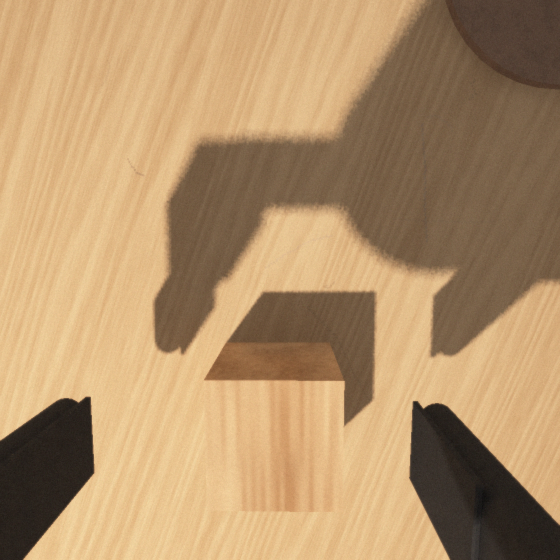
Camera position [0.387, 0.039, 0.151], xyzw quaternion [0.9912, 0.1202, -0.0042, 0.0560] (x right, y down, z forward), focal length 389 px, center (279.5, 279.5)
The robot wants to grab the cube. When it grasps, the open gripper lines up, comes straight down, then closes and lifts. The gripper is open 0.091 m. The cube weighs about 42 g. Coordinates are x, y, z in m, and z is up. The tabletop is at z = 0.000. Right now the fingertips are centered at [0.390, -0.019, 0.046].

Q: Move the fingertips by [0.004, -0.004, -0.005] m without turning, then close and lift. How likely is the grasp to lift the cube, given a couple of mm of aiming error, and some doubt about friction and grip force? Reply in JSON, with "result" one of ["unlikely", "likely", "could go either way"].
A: {"result": "could go either way"}

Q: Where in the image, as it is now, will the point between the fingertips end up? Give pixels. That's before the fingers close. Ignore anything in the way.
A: [263, 444]

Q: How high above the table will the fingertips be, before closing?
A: 0.041 m
